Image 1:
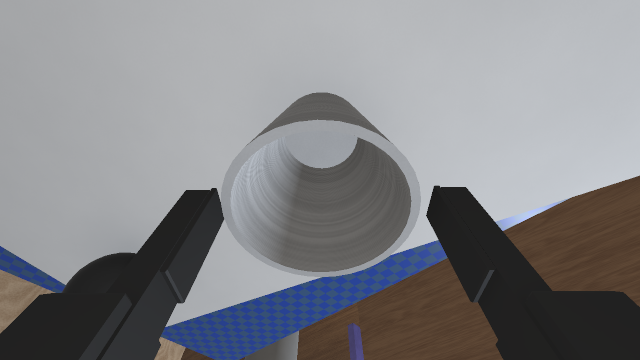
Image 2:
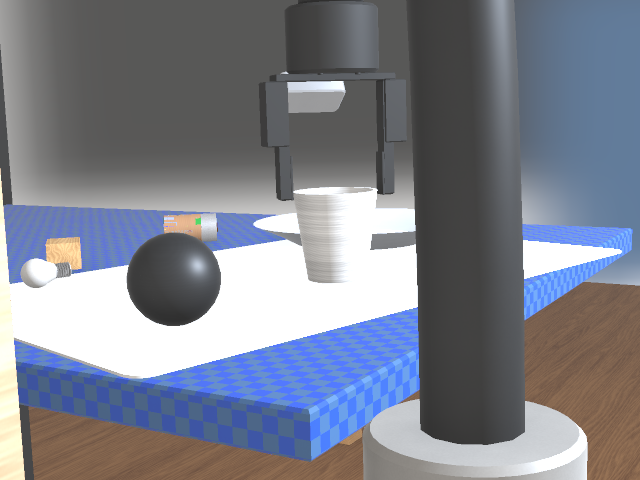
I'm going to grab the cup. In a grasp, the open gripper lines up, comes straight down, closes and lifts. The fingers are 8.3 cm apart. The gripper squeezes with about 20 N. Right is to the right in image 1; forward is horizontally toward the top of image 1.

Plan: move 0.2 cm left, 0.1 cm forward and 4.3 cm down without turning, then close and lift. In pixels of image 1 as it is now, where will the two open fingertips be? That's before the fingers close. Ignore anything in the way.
[244, 152] and [399, 150]

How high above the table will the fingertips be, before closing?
3.0 cm

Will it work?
Yes
